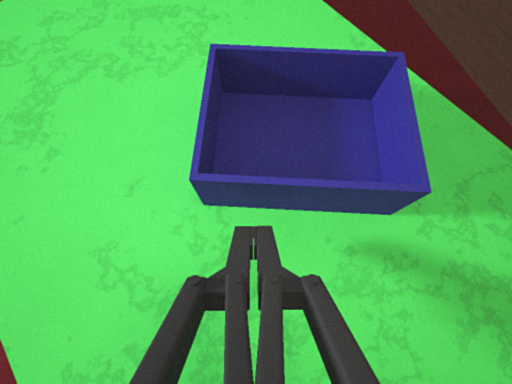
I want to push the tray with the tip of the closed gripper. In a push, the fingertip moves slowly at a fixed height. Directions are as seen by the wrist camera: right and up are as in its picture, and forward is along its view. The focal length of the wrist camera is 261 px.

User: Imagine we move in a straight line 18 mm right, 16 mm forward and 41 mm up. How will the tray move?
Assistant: It slides along with almost no turn.

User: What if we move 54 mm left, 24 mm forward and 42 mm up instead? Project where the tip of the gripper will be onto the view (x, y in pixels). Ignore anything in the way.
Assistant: [164, 157]

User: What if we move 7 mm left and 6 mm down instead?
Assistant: [240, 244]
